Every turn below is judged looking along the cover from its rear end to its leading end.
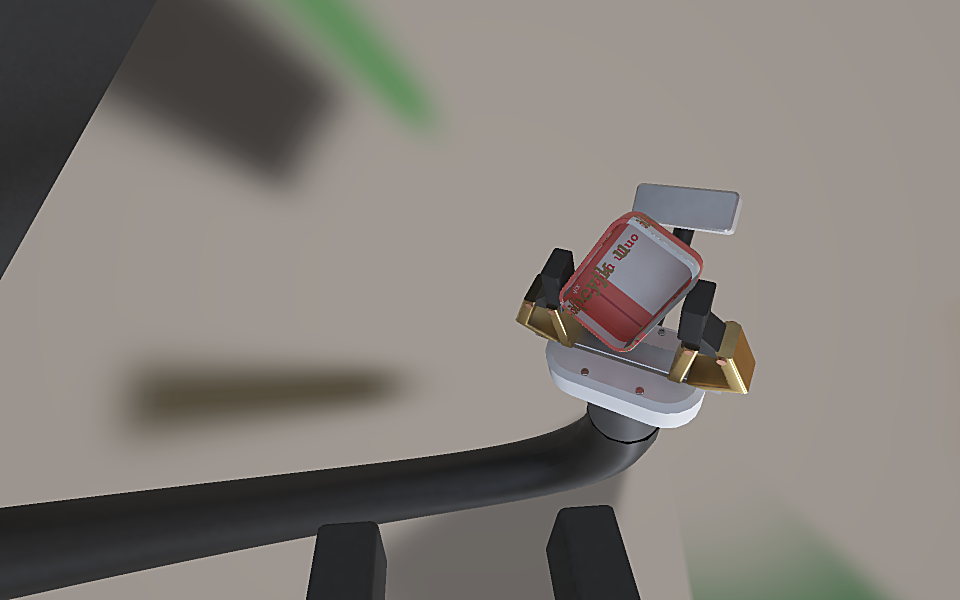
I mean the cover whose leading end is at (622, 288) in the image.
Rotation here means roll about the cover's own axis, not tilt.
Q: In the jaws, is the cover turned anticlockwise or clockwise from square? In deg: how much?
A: Anticlockwise, 27 degrees
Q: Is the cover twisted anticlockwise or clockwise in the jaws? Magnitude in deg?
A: Anticlockwise, 27 degrees
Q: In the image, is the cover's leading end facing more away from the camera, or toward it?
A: Toward
